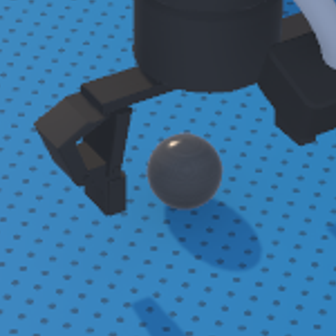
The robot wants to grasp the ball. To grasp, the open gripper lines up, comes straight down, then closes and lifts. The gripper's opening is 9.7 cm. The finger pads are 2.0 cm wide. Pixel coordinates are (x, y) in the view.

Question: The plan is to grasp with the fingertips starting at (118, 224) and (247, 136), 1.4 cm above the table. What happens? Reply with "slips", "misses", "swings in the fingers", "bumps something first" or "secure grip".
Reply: secure grip
